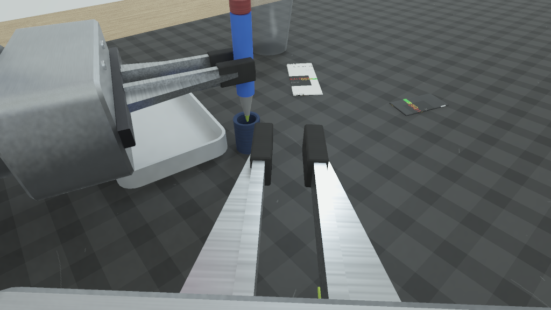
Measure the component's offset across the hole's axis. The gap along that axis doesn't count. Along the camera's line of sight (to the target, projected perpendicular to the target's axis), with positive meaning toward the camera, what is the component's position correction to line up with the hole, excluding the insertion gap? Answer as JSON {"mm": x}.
{"mm": -5}
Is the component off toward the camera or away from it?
toward
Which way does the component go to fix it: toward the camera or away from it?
Away from the camera, 5 mm.
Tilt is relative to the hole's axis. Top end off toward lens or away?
toward
